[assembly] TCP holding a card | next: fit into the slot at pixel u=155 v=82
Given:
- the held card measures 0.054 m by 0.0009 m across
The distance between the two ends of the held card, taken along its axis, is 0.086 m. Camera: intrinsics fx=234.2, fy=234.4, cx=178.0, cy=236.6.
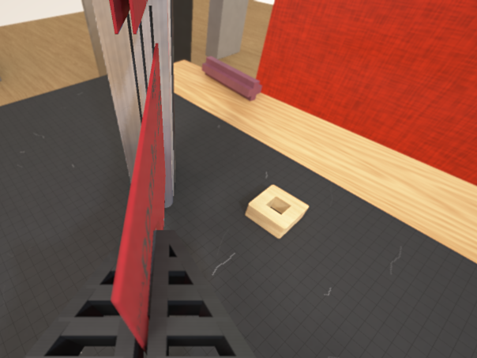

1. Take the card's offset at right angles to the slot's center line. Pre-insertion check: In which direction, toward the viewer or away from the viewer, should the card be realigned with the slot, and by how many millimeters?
Toward the viewer, 2 mm
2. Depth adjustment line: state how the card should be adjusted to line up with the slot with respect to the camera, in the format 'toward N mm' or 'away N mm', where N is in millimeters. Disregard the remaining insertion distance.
toward 2 mm
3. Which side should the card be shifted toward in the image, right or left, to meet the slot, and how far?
Left, 5 mm
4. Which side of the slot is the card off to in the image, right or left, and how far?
Right, 5 mm
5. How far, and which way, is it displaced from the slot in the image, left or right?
5 mm right
